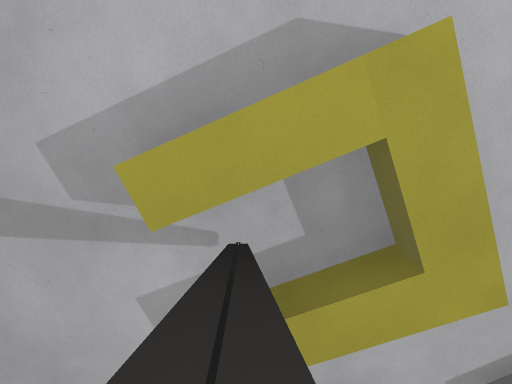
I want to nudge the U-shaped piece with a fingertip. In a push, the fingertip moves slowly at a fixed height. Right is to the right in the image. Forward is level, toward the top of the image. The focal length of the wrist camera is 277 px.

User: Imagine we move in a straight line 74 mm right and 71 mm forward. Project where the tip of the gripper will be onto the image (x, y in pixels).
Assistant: (446, 69)

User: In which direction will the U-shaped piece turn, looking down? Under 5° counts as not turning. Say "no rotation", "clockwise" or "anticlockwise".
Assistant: clockwise
